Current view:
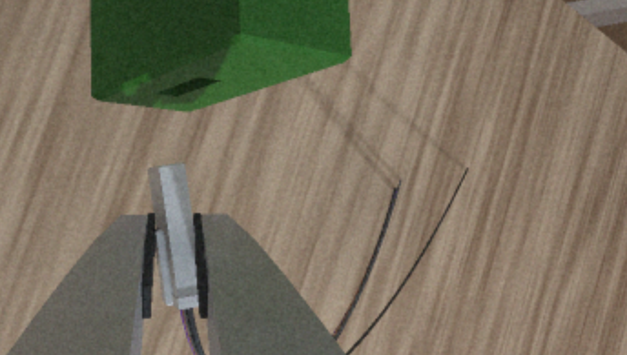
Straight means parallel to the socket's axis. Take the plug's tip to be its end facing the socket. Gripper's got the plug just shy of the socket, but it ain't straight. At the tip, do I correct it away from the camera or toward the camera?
Away
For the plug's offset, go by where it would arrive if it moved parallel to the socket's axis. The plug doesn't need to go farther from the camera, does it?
Yes, it does.
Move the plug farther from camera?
Yes
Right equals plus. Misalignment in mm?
-4.5 mm
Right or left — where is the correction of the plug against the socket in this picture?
Right
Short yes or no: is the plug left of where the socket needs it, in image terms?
Yes
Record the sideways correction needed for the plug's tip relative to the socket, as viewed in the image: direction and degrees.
Right, 7°
